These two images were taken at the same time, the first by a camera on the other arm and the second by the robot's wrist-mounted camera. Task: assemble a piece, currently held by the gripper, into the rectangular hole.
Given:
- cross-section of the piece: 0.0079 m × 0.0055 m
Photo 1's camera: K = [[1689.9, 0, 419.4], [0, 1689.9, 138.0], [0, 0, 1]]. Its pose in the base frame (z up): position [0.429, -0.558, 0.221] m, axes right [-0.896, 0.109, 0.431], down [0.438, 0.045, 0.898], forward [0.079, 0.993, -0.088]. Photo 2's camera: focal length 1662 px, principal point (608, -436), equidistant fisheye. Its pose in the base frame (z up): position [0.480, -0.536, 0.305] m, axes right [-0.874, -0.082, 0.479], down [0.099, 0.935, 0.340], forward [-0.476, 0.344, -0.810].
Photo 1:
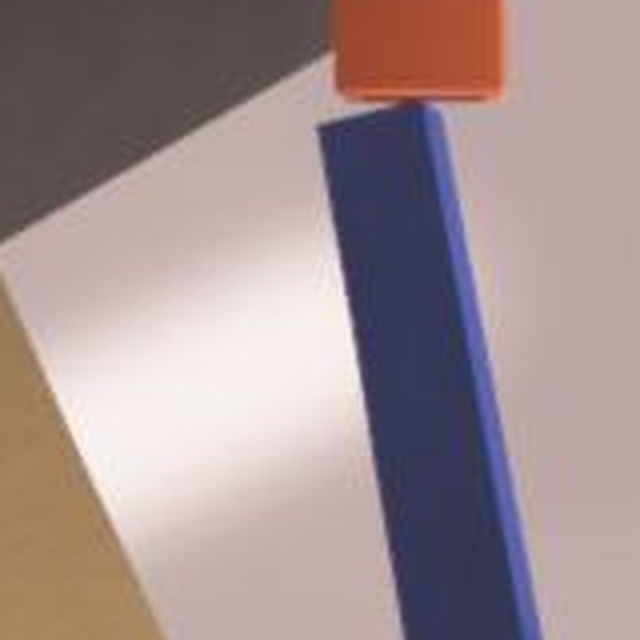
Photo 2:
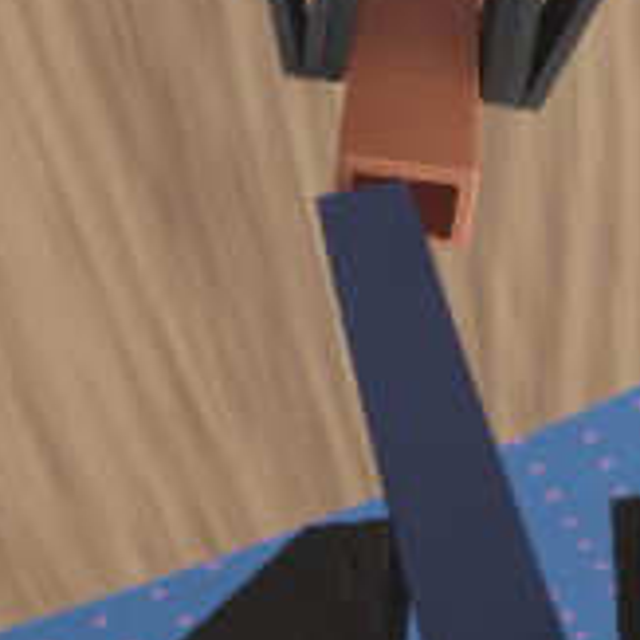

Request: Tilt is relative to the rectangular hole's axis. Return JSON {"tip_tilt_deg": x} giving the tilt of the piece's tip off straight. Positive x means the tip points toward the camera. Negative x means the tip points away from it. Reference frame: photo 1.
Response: {"tip_tilt_deg": -12.7}

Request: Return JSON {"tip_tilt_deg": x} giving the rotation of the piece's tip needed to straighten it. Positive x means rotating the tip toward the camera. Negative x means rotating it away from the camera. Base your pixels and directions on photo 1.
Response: {"tip_tilt_deg": 12.7}

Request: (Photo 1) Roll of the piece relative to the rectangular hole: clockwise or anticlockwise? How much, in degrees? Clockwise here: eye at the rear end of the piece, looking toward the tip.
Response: anticlockwise, 13.7°

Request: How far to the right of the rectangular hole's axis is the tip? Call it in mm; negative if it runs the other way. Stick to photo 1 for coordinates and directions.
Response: -3

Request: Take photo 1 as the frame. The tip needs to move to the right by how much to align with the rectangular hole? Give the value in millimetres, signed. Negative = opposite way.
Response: 3

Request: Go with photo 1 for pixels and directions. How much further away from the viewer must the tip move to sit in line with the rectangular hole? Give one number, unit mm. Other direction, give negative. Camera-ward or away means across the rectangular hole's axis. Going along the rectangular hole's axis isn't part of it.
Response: 0

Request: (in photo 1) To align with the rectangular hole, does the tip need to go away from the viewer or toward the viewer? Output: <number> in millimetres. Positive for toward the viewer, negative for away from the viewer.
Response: 0

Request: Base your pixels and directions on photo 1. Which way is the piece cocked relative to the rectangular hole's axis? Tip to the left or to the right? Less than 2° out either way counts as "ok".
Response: left

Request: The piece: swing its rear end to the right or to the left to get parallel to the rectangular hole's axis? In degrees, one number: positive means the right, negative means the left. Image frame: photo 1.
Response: -9.8

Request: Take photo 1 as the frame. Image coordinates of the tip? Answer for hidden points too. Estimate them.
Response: (380, 119)

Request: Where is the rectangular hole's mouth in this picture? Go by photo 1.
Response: (422, 98)

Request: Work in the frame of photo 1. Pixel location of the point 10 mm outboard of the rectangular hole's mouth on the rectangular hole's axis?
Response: (422, 238)

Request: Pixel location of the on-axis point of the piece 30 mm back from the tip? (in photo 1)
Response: (456, 542)

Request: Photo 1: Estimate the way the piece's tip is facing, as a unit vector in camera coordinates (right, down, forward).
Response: [-0.18, -0.95, 0.26]

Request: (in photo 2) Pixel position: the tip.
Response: (366, 215)

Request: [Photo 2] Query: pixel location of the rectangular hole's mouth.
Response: (402, 206)

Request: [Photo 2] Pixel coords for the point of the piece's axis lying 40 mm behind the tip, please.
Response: (455, 527)

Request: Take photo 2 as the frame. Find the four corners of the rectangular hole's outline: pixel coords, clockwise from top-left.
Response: (353, 171), (460, 184), (451, 239), (346, 227)

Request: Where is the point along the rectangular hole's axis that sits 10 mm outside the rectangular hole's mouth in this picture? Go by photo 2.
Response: (397, 288)

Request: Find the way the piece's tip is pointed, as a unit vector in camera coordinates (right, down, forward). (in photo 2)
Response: [-0.27, -0.16, 0.95]

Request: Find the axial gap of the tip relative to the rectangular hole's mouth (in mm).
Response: 1 mm

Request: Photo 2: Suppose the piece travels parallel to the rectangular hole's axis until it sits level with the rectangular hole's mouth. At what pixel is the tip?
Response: (367, 203)

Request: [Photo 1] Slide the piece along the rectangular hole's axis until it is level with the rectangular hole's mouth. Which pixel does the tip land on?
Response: (380, 99)

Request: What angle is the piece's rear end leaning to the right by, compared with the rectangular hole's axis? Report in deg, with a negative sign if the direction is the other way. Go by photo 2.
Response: 10.7
